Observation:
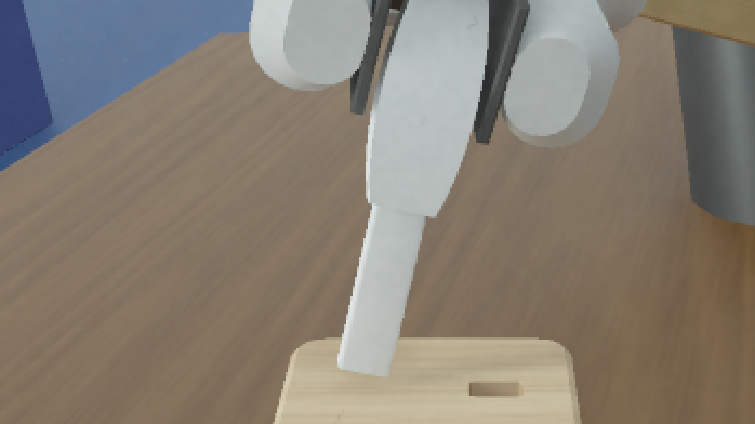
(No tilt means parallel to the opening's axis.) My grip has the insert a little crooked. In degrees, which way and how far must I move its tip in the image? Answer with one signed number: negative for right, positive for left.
-14°
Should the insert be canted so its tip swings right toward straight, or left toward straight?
Right
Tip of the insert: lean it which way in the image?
Right
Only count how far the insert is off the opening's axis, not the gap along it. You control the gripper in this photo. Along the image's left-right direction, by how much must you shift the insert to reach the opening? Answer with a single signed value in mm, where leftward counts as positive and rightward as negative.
-9.6 mm
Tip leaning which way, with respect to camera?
Toward the camera.
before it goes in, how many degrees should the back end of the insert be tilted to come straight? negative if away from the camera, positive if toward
+13°
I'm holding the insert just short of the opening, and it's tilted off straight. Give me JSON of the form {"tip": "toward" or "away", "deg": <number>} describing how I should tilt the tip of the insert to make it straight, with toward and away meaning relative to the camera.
{"tip": "away", "deg": 13}
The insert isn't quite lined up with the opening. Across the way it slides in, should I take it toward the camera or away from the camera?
toward
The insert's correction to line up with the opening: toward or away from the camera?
Toward
